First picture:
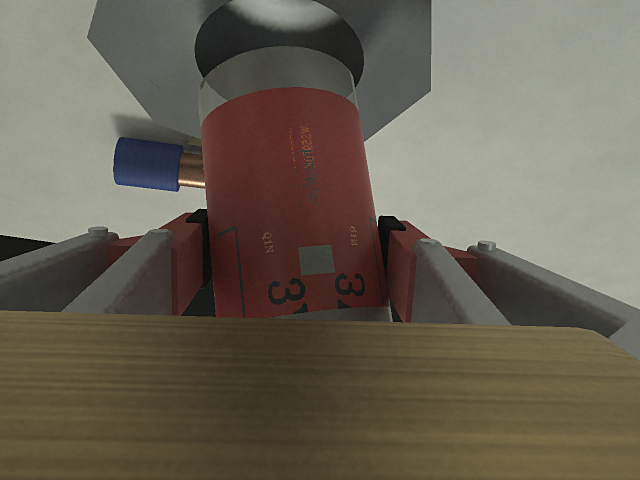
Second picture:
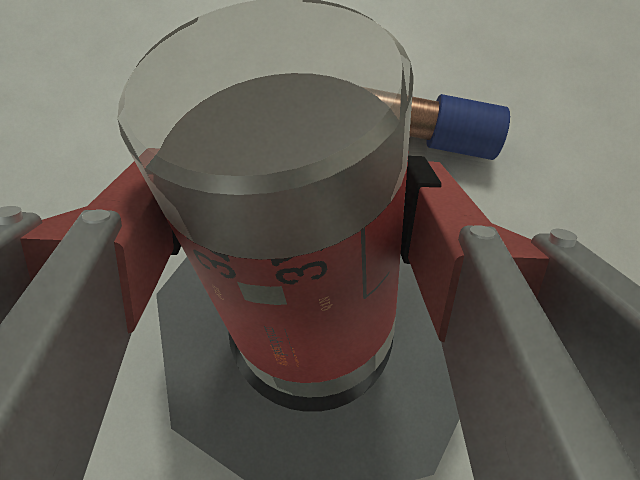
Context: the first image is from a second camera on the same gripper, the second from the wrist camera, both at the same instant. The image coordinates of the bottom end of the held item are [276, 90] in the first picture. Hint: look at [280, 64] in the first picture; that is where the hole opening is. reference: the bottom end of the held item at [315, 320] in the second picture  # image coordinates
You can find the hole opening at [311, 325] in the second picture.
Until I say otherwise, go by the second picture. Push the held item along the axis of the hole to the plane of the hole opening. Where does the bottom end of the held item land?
[313, 330]
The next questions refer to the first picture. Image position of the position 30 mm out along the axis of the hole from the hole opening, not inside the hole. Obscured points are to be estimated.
[275, 133]
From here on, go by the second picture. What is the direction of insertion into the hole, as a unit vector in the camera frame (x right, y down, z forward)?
[-0.07, 0.42, 0.91]
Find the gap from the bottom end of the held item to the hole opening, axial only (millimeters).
13.3 mm
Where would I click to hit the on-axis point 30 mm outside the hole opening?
[316, 299]
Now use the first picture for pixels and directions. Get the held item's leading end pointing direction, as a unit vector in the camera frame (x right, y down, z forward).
[-0.13, -0.97, 0.22]
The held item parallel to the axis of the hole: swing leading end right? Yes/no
yes
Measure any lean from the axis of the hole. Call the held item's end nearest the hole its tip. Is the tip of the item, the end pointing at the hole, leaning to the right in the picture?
No
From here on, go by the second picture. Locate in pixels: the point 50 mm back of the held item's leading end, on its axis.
[296, 234]
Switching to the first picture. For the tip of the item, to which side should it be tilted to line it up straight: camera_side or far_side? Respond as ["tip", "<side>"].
["tip", "far_side"]
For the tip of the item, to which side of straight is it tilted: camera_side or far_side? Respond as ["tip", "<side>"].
["tip", "camera_side"]
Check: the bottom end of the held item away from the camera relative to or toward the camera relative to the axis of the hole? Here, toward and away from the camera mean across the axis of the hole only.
toward
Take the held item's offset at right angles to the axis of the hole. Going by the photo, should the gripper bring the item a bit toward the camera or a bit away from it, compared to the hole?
A bit away from the camera, 2.1 mm.
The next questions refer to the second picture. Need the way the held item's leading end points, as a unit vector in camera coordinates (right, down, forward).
[0.09, 0.58, 0.81]
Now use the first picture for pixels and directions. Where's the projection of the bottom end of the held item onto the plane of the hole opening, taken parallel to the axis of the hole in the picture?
[278, 60]
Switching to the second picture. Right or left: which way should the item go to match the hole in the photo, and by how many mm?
Left, 0.9 mm
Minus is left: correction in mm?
-0.9 mm
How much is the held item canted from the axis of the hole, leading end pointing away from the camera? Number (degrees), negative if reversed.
-9
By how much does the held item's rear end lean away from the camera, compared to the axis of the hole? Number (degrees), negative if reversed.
9
